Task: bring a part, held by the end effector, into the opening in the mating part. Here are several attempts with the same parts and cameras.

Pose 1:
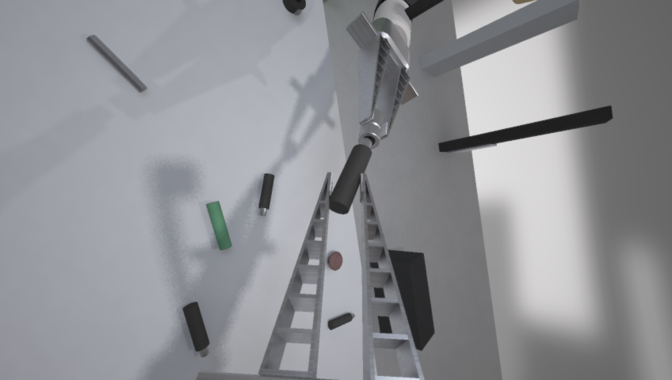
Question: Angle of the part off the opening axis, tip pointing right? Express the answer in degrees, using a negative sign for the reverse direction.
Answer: +9
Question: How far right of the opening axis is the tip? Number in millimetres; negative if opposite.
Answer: -1.7
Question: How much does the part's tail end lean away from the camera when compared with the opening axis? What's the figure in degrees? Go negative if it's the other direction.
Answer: +3
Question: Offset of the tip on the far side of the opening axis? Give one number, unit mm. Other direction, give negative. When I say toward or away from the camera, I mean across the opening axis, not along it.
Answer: -4.0
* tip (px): [366, 142]
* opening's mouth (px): [368, 141]
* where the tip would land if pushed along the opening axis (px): [367, 136]
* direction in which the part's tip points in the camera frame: [0.36, -0.78, 0.52]
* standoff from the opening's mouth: 5.8 mm

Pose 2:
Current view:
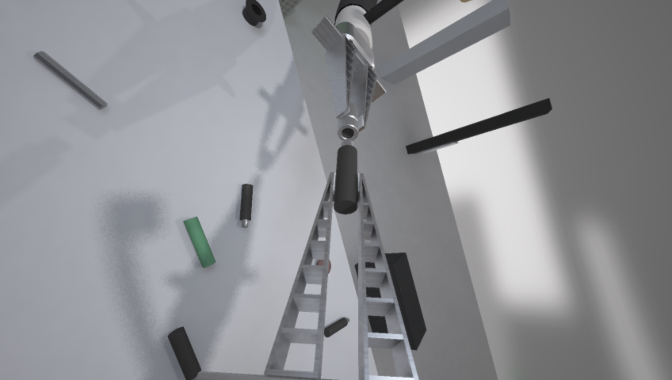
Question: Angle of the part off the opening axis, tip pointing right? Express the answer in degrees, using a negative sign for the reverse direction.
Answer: 0
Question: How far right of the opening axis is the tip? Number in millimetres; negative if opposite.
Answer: 0.0
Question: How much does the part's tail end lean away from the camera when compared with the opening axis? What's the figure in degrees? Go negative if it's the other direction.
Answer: 0
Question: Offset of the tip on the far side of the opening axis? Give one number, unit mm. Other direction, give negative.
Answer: 0.0
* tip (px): [347, 143]
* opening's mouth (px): [347, 133]
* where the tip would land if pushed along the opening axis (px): [347, 133]
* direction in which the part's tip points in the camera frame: [0.05, -0.77, 0.64]
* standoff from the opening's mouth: 11.8 mm

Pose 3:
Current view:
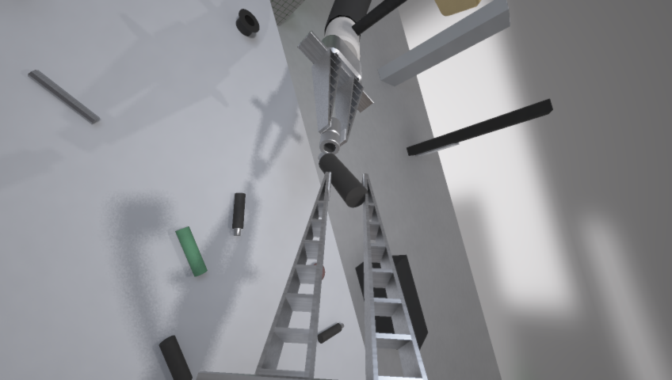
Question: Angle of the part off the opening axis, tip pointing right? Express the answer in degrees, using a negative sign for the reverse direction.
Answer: -22
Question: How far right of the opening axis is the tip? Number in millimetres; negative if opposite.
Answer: -4.0
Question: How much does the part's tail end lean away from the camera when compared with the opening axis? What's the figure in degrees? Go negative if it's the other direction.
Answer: -20
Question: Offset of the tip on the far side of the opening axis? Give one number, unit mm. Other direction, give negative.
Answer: -0.1
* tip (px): [323, 156]
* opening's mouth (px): [329, 148]
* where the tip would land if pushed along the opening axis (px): [324, 147]
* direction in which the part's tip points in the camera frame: [-0.37, -0.51, 0.78]
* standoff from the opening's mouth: 11.1 mm

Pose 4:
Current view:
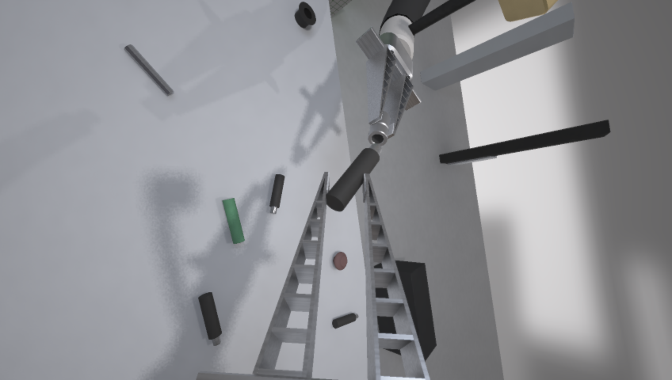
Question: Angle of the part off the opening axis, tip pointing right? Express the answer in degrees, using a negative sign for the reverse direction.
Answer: +19
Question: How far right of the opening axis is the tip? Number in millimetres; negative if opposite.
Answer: +0.4
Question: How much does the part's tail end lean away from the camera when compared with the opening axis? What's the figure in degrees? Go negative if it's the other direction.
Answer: 0
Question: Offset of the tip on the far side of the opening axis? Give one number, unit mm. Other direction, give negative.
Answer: -13.4
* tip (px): [376, 148]
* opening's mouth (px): [377, 139]
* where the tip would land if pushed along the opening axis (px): [380, 126]
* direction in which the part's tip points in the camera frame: [0.52, -0.66, 0.54]
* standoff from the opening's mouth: 27.6 mm
